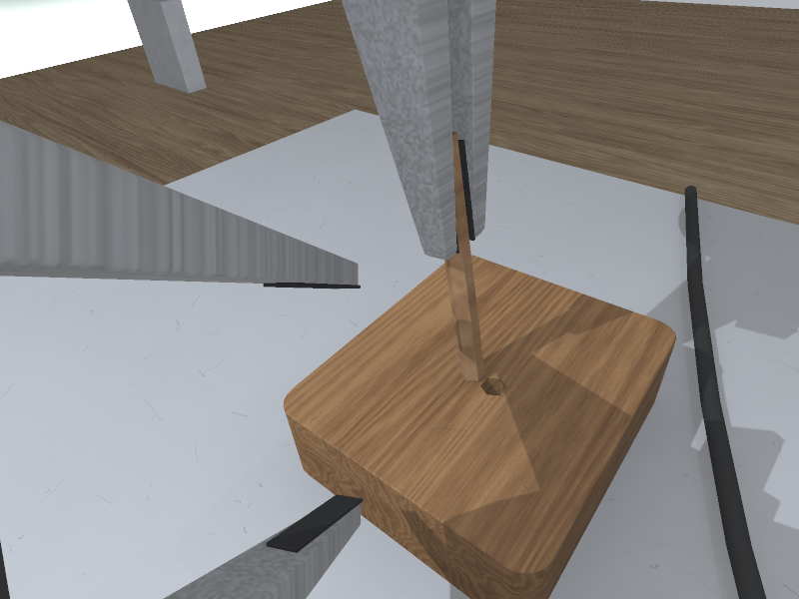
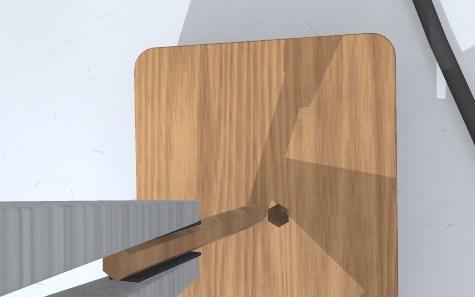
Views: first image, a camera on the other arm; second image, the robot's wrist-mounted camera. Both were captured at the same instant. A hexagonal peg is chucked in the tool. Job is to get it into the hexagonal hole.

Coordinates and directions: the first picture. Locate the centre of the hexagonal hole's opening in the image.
(493, 386)
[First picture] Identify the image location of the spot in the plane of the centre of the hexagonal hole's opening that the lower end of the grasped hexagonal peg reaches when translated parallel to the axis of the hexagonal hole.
(472, 375)
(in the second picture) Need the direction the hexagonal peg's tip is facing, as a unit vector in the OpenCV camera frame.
[0.39, -0.01, 0.92]
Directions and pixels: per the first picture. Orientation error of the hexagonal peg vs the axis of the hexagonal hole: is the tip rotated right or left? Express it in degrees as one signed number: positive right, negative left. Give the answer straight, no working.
7
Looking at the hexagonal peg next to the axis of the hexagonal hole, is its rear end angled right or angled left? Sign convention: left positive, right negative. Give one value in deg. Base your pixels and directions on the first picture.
7
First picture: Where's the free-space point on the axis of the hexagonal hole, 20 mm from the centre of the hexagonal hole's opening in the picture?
(496, 336)
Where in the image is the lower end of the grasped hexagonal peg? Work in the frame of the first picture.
(472, 373)
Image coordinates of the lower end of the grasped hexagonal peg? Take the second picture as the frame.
(255, 214)
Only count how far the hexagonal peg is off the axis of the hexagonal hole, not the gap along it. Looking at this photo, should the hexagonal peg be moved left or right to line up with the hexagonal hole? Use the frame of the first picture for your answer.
It should be moved right.
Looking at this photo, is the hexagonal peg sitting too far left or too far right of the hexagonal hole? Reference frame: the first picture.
It's sitting too far left.
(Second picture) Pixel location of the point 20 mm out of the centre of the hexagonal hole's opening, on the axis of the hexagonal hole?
(265, 226)
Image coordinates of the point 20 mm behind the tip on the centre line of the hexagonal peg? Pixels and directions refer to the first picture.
(465, 320)
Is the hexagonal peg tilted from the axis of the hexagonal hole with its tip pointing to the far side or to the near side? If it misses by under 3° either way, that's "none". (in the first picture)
Near side
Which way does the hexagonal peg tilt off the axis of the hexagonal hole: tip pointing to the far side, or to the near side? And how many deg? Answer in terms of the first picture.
5° to the near side
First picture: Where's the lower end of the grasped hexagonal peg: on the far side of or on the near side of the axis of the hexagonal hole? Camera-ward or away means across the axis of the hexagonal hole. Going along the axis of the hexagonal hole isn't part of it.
Far side
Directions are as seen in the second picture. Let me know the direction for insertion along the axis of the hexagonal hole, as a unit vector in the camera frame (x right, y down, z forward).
[0.26, -0.02, 0.97]
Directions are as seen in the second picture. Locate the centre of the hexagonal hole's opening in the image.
(278, 215)
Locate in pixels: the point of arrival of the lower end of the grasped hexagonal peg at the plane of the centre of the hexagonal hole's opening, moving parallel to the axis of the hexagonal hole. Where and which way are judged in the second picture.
(255, 213)
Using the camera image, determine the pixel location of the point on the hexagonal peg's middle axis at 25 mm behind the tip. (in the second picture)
(222, 225)
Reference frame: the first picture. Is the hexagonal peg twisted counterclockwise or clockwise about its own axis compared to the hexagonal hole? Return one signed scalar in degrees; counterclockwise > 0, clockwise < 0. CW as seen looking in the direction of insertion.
0
